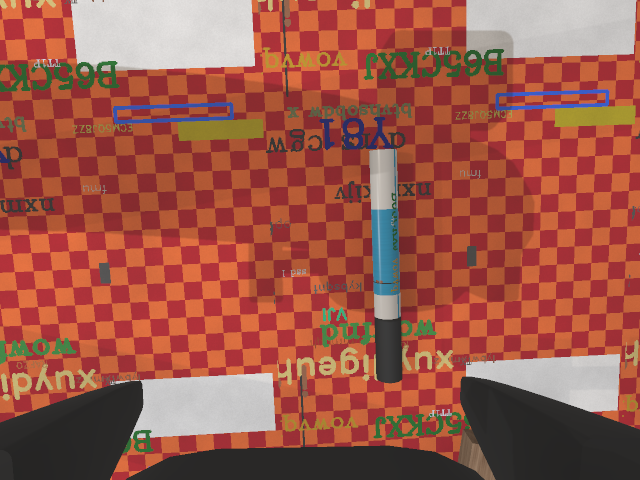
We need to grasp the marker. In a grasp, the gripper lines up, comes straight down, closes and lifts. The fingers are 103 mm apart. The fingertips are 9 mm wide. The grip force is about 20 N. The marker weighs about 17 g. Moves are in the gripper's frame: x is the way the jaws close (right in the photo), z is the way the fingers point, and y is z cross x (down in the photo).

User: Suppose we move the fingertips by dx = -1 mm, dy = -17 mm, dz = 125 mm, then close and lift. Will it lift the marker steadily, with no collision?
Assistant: No

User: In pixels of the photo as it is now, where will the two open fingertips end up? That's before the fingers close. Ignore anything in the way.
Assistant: (215, 268) and (386, 267)

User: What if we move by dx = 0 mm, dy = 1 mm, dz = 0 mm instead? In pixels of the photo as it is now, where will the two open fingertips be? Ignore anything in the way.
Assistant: (143, 397) and (460, 392)

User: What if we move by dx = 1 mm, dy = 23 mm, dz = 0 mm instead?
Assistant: (150, 460) and (461, 454)

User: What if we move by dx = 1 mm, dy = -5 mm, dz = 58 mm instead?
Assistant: (190, 322) and (417, 320)

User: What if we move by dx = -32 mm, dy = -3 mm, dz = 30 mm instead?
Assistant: (87, 350) and (354, 347)
